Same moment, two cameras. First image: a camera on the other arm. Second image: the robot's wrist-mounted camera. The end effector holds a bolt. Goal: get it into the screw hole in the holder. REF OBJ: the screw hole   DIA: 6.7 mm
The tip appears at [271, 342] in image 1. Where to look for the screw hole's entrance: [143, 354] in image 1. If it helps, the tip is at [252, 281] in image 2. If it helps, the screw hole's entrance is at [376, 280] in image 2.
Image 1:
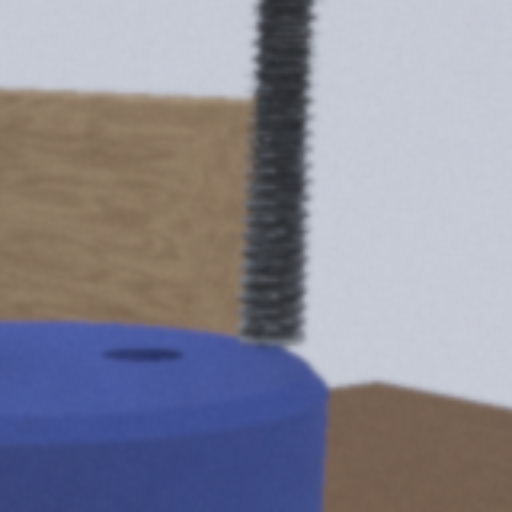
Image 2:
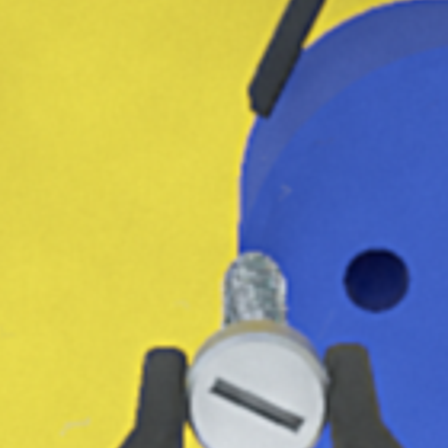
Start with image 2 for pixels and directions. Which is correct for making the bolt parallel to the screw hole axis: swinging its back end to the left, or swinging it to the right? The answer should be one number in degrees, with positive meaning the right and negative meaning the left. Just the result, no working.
0

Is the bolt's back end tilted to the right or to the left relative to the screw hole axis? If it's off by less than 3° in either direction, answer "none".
none

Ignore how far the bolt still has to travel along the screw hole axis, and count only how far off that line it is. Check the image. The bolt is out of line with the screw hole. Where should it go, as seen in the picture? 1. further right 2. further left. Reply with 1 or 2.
1

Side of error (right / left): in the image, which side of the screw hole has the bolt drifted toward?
Left

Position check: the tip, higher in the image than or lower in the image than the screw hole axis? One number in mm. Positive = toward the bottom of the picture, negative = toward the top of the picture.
0.0
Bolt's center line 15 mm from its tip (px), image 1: [279, 150]
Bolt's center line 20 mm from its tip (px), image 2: [254, 334]
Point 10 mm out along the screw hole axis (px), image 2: [383, 305]
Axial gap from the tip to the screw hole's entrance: 0.2 mm
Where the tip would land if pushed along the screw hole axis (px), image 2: [252, 281]
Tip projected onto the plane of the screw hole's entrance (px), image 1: [271, 344]
